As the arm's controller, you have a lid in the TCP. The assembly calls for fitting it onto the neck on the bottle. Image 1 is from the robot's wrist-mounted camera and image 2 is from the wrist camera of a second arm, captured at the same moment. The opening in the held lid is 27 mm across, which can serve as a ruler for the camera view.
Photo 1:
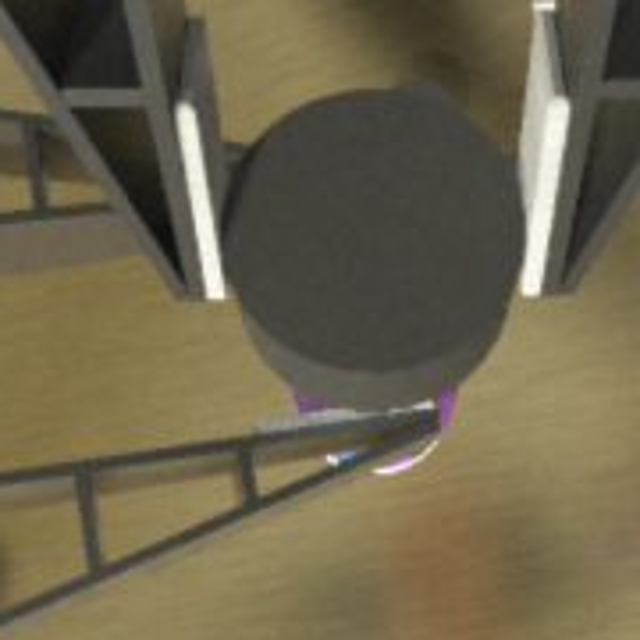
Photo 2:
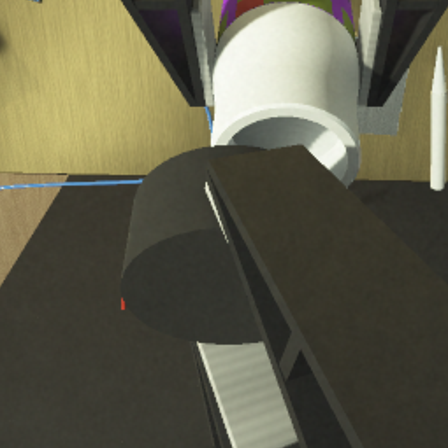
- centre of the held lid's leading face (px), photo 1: (373, 281)
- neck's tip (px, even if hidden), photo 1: (371, 247)
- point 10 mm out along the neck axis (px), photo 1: (371, 217)
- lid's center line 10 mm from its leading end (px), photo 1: (372, 244)
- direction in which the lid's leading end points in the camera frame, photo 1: [0.02, 0.25, 0.97]
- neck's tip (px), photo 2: (285, 163)
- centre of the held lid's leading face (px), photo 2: (232, 212)
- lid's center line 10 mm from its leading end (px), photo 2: (231, 266)
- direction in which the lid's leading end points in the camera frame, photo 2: [-0.06, -0.72, 0.69]
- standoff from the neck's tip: 12.1 mm
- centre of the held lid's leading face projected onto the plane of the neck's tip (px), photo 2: (237, 158)
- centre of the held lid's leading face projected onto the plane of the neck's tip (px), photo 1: (374, 313)
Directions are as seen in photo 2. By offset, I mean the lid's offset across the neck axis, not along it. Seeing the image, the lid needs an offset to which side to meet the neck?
The right
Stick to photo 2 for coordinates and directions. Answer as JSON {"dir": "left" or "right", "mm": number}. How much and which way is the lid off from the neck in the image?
{"dir": "left", "mm": 8.2}
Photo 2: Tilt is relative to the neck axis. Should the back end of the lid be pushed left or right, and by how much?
Left, 3.6°
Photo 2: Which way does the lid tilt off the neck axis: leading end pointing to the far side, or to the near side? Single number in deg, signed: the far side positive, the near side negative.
-0.3
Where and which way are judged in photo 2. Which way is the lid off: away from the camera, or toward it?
toward
